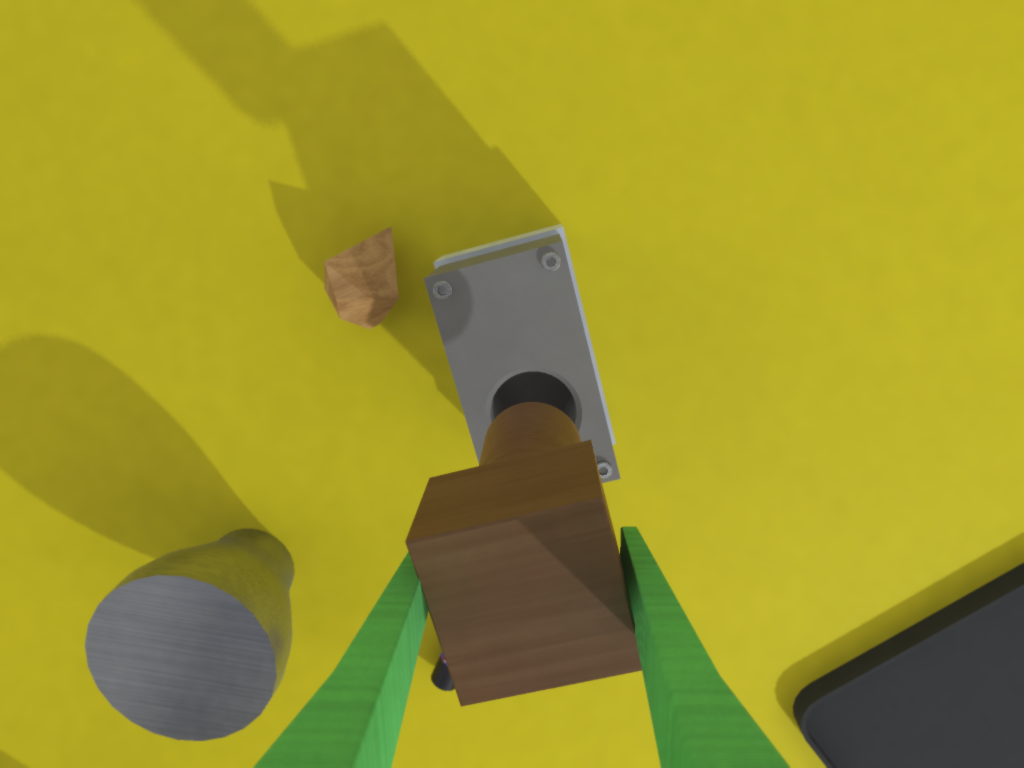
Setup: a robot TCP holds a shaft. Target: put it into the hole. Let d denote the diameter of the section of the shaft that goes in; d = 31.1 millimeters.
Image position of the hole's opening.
(533, 414)
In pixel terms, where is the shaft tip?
(532, 448)
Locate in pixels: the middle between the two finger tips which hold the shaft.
(529, 540)
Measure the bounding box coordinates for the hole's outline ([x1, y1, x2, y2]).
[490, 373, 576, 454]
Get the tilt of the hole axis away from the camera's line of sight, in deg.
18°
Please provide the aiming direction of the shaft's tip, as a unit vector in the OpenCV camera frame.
[0.04, -0.27, 0.96]
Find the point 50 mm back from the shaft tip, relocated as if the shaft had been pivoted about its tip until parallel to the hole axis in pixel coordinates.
(530, 520)
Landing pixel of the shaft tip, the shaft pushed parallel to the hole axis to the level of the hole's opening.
(533, 414)
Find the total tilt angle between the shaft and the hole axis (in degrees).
0°
